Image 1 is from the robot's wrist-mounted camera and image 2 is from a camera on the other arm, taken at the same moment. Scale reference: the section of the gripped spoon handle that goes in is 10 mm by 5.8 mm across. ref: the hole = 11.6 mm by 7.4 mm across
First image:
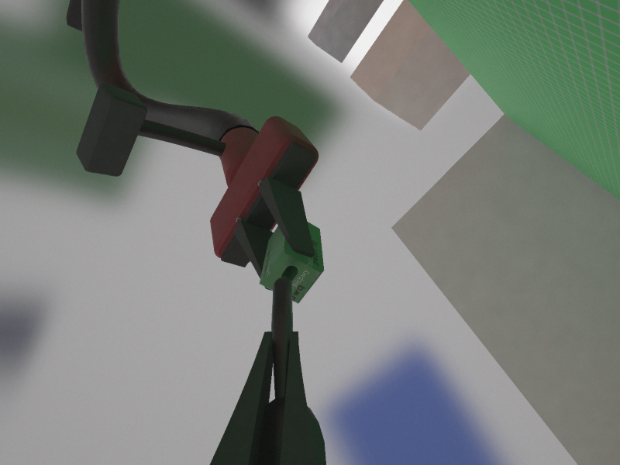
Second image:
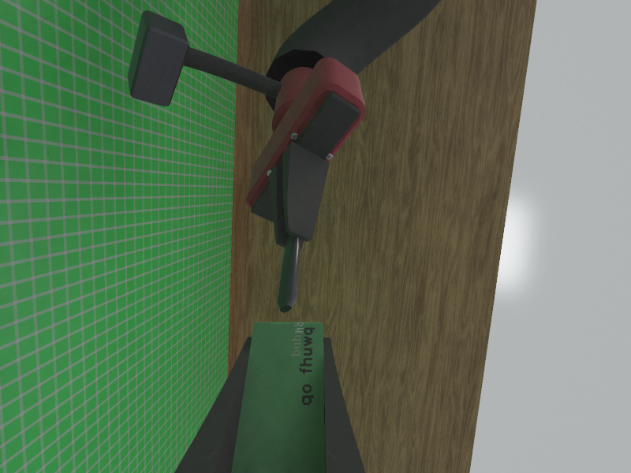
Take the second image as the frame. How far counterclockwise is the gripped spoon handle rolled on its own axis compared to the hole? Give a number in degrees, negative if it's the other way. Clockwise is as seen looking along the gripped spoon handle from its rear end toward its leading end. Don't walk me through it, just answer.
-43
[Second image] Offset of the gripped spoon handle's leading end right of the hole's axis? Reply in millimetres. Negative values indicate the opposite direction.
-1
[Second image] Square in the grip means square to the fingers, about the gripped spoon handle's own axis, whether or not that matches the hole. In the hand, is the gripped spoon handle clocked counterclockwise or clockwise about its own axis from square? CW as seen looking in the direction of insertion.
Counterclockwise
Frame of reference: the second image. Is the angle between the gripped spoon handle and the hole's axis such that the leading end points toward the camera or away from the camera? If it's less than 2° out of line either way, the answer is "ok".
Toward
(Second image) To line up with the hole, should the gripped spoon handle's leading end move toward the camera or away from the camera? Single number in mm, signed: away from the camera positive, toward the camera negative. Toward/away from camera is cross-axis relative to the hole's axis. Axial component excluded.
+4
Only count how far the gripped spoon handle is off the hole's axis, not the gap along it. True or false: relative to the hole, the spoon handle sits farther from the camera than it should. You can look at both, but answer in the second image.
False
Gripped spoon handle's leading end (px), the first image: (282, 279)
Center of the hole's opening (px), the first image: (289, 273)
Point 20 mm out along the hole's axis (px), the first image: (288, 294)
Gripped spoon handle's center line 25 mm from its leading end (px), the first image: (282, 311)
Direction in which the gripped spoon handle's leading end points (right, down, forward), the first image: [-0.07, -0.47, 0.88]
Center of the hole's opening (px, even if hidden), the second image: (285, 333)
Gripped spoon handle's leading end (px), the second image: (285, 309)
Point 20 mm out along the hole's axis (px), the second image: (288, 295)
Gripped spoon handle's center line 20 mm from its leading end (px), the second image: (289, 275)
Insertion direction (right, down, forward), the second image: [-0.01, 0.71, -0.71]
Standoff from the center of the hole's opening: 10 mm
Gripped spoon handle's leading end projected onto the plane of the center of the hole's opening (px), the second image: (284, 328)
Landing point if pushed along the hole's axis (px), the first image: (283, 270)
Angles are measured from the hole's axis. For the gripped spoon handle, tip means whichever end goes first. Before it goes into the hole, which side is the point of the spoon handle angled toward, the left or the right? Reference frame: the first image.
It's angled toward the left.
